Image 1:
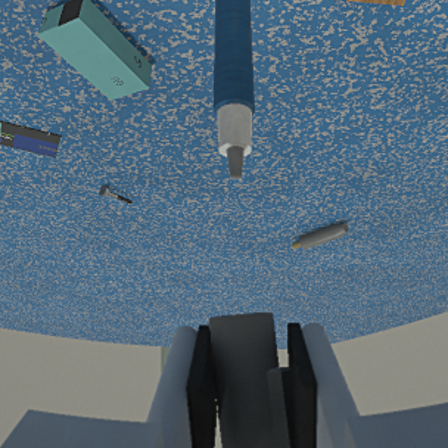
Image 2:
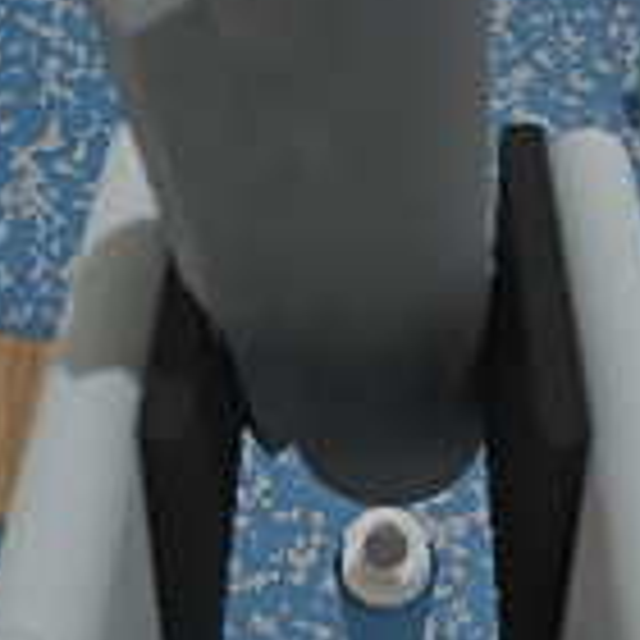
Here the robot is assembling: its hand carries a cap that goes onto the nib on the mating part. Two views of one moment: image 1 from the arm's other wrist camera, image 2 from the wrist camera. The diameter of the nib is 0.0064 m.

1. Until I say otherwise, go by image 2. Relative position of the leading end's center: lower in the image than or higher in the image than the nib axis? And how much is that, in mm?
higher, 2.0 mm
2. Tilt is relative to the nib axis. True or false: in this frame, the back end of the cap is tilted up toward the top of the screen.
True
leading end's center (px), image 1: (240, 315)
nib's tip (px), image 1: (235, 176)
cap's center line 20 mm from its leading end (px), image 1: (254, 437)
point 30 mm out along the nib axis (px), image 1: (242, 354)
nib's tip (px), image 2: (386, 534)
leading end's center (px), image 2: (389, 418)
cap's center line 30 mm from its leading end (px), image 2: (347, 109)
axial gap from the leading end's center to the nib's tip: 23.4 mm
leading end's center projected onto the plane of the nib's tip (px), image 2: (388, 505)
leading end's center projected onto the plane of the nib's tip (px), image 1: (235, 181)
